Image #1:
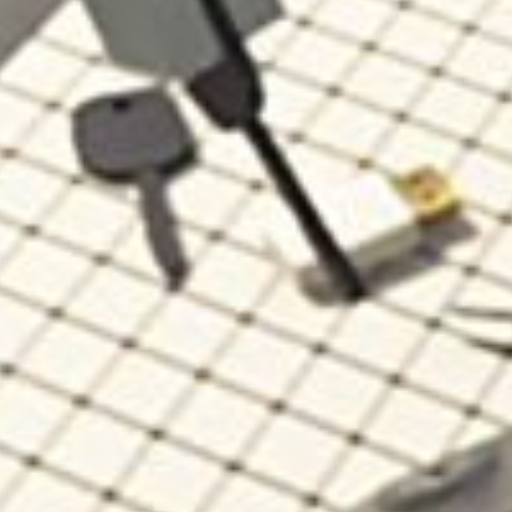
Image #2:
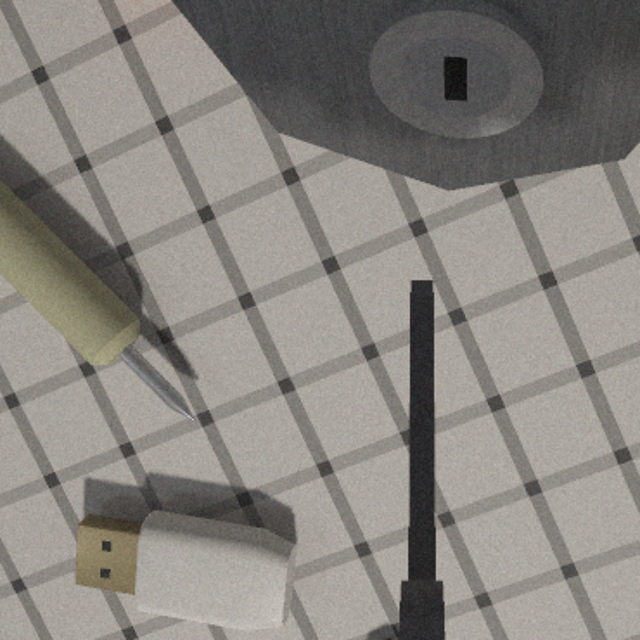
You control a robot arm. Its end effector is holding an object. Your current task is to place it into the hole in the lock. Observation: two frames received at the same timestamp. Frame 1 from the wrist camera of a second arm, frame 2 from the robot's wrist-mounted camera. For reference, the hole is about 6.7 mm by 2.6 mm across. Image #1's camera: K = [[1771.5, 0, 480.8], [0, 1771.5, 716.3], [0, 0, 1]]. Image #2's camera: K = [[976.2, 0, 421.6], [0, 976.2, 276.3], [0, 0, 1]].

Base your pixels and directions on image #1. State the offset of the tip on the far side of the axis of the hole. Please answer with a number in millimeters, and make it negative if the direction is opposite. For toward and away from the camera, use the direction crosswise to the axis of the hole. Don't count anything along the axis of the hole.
0.6

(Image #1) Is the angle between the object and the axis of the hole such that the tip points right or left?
Right

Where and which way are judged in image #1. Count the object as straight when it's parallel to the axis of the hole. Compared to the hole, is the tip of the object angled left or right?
Right.

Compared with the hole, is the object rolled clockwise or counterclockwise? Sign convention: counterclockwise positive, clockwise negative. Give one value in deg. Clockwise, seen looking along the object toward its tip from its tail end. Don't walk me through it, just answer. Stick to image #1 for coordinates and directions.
-3
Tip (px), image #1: [359, 303]
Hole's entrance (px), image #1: [435, 473]
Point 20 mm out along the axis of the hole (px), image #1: [381, 348]
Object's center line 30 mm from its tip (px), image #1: [243, 115]
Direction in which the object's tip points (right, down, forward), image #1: [0.52, 0.80, 0.31]
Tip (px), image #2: [422, 285]
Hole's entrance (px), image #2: [455, 79]
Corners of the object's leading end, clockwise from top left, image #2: [410, 280], [433, 280], [433, 290], [410, 290]
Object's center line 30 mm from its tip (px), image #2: [422, 606]
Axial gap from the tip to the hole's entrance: 27.1 mm
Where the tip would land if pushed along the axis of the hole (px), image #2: [455, 83]
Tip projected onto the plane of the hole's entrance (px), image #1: [433, 473]

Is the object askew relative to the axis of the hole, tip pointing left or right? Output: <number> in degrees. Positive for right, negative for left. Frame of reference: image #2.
-8

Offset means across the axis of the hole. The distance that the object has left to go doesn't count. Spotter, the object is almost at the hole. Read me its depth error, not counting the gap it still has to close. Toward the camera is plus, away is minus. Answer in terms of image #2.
-0.6 mm

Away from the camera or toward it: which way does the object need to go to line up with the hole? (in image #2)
toward
